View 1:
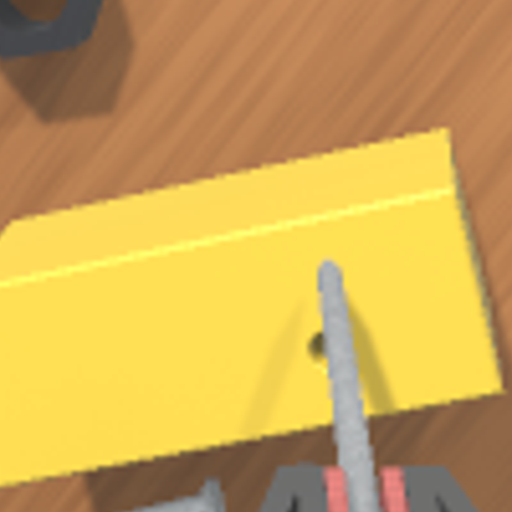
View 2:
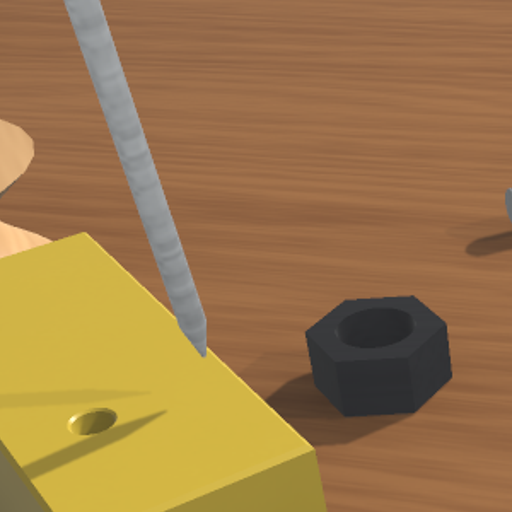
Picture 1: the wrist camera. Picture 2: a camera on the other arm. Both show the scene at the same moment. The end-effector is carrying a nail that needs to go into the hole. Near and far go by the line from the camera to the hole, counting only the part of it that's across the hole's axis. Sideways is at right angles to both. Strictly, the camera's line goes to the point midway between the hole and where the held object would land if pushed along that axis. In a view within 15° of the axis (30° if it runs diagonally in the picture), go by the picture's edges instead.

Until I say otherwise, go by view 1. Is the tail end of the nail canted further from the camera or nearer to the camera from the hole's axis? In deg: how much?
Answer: Further, 4°

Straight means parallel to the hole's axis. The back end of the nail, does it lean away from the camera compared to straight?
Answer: Yes

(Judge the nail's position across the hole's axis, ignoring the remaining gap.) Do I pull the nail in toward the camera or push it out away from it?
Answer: Push it out away from the camera, 11.4 mm.
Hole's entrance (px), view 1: [328, 350]
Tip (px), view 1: [327, 258]
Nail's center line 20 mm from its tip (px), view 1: [340, 351]
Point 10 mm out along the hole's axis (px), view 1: [322, 390]
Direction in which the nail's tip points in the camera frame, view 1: [-0.02, -0.18, 0.98]
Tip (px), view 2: [204, 356]
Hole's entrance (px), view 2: [92, 421]
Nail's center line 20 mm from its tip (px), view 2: [139, 169]
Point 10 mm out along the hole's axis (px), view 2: [62, 327]
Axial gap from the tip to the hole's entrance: 4.0 mm
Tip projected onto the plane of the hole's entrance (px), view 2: [212, 392]
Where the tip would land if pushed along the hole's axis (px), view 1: [329, 246]

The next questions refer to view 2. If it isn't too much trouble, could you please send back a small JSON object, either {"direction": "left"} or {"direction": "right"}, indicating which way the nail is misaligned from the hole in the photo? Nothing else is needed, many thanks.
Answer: {"direction": "right"}

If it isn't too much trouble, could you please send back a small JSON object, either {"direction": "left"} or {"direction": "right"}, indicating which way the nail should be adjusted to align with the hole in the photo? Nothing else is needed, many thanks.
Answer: {"direction": "left"}
